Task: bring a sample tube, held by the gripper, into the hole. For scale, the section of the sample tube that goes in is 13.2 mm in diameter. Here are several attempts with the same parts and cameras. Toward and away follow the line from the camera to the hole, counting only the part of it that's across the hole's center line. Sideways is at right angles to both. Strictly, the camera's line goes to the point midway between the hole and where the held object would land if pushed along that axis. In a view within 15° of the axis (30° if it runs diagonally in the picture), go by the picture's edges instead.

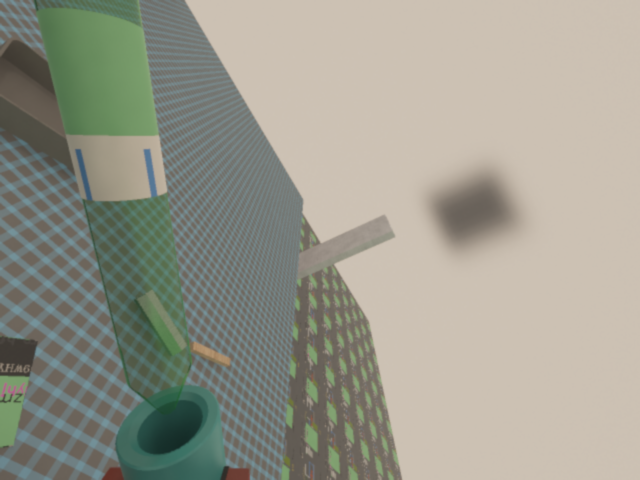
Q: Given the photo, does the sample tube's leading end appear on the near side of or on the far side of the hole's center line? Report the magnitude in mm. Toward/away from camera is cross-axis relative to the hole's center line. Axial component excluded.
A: 0 mm
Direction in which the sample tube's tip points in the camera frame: [-0.02, 0.94, 0.34]

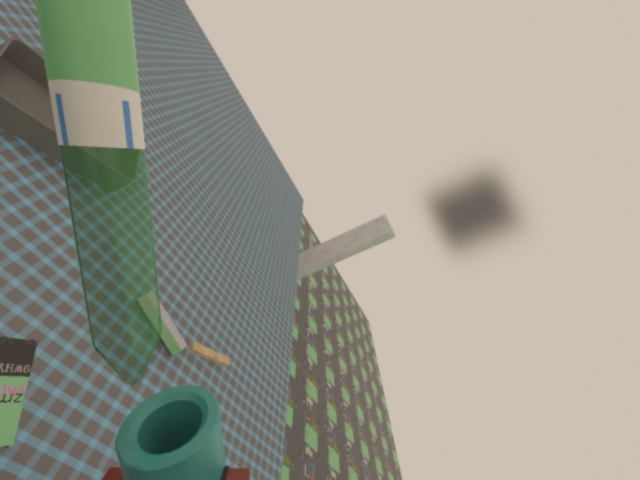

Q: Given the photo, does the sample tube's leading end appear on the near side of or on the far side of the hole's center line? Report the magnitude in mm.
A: Far side, 5 mm
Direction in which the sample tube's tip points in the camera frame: [-0.05, 0.96, 0.26]

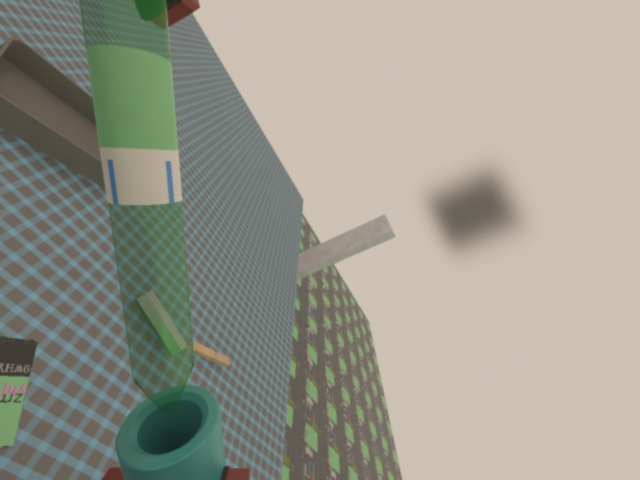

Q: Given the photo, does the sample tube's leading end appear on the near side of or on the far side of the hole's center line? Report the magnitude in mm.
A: Far side, 2 mm
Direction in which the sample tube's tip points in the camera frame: [-0.04, 0.97, 0.26]

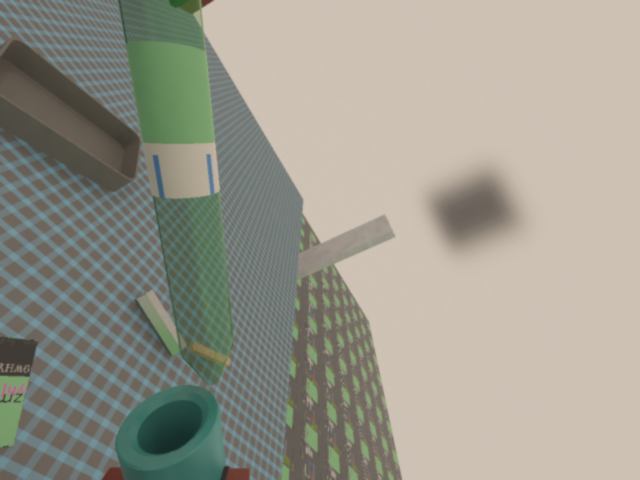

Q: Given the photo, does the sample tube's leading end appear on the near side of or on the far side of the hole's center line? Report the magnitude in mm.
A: Far side, 6 mm
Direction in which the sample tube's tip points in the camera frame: [-0.02, 0.94, 0.35]

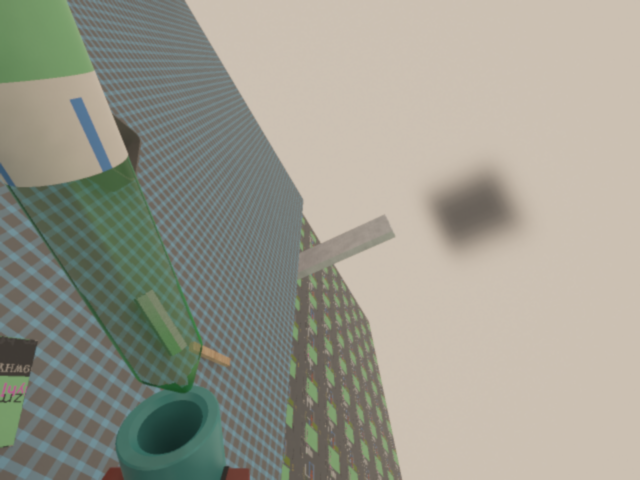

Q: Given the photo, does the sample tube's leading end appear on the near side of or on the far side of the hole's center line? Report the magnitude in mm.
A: Near side, 4 mm
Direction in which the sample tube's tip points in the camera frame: [0.03, 0.82, 0.57]

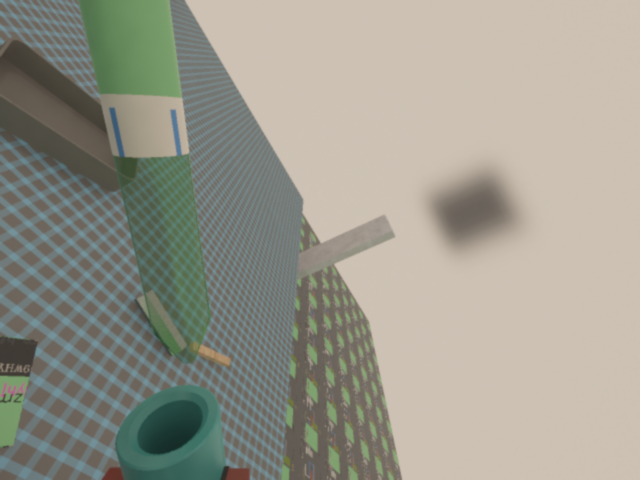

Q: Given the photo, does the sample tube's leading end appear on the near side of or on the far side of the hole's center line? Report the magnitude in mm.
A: Far side, 7 mm
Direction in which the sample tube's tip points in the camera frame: [-0.03, 0.93, 0.37]

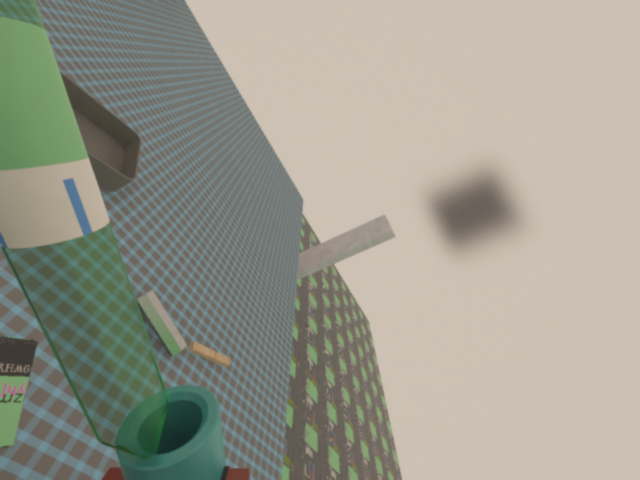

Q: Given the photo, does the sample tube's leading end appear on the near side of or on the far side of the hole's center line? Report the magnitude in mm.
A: Near side, 6 mm
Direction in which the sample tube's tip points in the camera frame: [0.05, 0.92, 0.39]

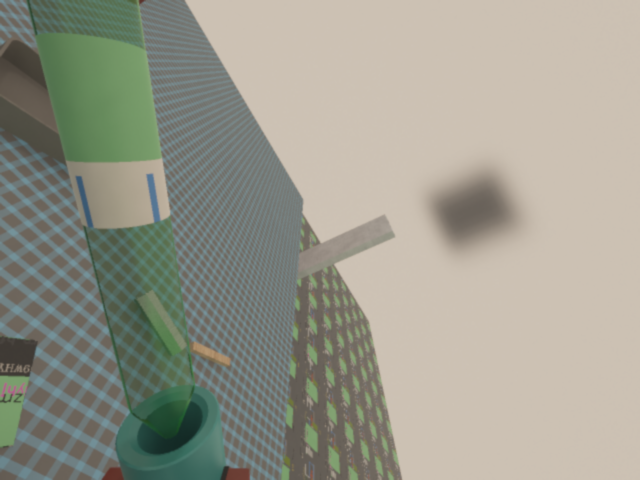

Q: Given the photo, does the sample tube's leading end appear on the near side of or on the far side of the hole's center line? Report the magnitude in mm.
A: Near side, 3 mm
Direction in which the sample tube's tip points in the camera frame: [-0.02, 0.94, 0.34]
